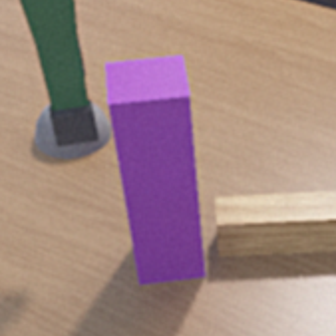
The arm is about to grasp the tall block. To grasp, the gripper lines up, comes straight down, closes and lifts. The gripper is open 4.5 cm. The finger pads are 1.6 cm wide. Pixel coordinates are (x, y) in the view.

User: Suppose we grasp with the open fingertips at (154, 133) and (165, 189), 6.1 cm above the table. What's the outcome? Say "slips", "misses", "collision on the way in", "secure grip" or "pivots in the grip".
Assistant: secure grip
